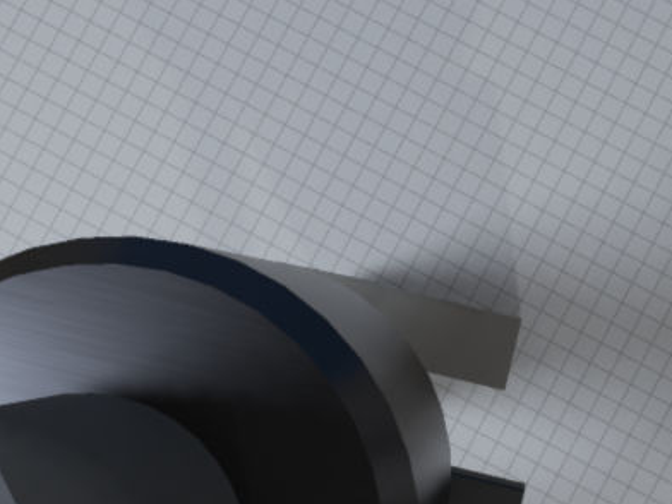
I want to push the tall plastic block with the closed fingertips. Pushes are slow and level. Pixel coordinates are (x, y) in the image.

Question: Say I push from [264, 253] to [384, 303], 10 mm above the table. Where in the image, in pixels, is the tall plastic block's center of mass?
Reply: [412, 323]

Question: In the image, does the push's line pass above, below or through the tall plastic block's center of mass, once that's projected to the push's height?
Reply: Through it

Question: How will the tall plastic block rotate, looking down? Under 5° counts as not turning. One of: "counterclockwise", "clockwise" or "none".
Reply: none
